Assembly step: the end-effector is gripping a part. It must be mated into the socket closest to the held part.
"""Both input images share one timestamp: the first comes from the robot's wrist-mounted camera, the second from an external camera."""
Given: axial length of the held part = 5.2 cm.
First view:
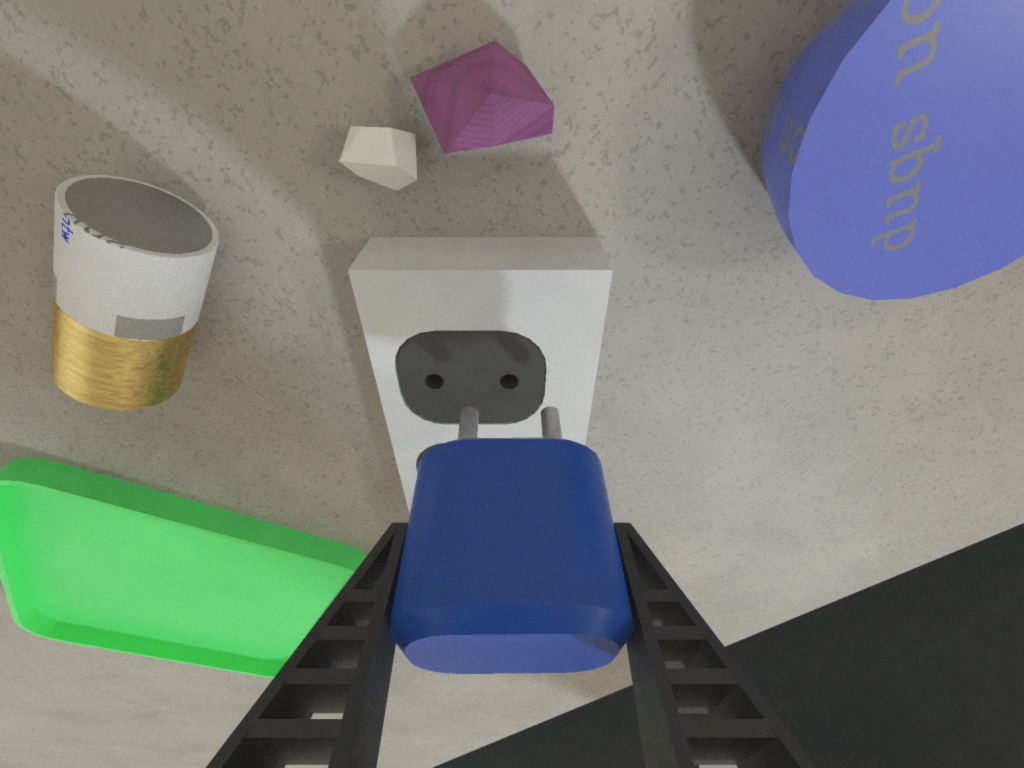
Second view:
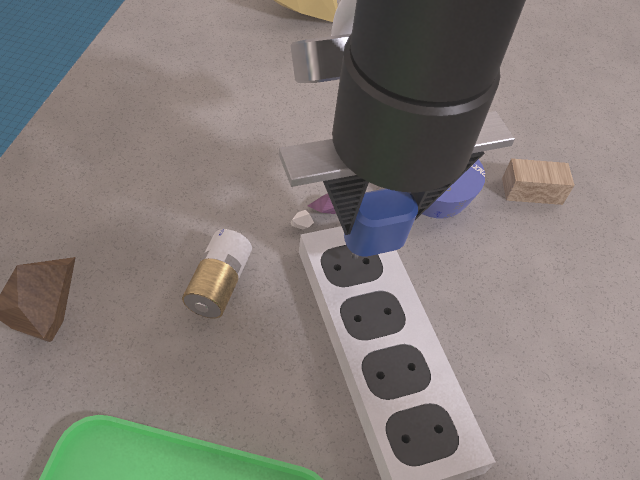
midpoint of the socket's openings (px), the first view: (471, 381)
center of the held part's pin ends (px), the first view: (509, 411)
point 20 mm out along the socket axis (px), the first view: (465, 438)
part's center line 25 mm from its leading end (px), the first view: (510, 502)
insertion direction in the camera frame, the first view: [0.00, -0.64, 0.77]
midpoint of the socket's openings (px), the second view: (351, 264)
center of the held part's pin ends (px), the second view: (369, 253)
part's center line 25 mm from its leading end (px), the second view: (377, 230)
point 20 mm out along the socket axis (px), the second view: (356, 245)
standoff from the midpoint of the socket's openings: 0.98 cm
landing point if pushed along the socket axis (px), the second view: (367, 262)
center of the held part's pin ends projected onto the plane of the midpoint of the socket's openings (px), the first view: (509, 385)
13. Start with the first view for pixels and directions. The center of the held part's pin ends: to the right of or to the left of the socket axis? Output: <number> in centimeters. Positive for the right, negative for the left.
0.97
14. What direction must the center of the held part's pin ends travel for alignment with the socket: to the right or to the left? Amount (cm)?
0.97 cm left
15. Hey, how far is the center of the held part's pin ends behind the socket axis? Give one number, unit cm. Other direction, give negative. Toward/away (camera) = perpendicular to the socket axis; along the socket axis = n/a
0.06
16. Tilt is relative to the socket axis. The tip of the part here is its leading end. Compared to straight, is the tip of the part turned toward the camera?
Yes
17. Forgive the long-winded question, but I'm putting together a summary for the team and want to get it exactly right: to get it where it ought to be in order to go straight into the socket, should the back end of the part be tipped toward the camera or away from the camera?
Toward
